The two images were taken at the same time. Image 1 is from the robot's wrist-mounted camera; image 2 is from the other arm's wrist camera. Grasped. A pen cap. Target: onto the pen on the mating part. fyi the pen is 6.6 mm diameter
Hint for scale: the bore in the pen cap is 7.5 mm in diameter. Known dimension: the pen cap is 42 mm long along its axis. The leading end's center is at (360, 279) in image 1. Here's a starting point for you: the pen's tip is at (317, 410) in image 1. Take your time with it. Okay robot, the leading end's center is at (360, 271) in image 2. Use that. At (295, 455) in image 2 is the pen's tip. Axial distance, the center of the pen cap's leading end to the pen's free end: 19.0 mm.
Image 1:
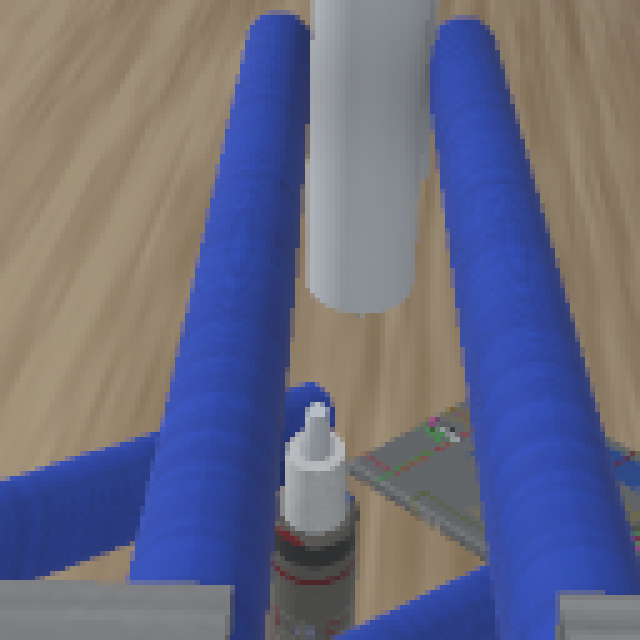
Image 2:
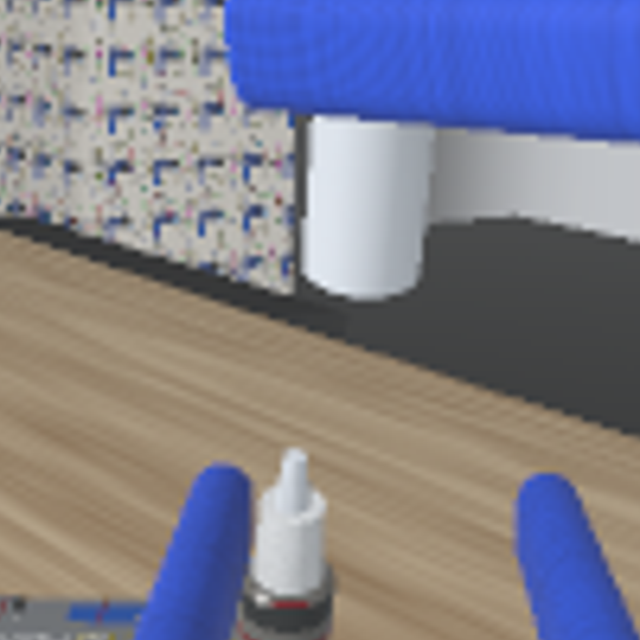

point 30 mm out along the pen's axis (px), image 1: (323, 165)
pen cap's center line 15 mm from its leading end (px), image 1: (365, 148)
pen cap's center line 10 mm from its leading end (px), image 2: (370, 164)
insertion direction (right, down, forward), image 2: [-0.08, 0.86, 0.50]
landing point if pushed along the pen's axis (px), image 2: (345, 455)
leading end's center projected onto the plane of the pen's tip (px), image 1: (354, 430)
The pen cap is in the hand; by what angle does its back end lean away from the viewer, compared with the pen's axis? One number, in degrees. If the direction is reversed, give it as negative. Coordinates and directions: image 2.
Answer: 0
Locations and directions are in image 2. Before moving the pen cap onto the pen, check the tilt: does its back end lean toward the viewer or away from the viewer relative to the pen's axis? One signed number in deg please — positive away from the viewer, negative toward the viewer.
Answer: 0
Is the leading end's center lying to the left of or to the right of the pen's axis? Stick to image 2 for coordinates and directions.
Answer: right
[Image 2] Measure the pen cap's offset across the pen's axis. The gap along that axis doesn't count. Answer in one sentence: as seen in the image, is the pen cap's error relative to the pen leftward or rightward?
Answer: Its error is rightward.
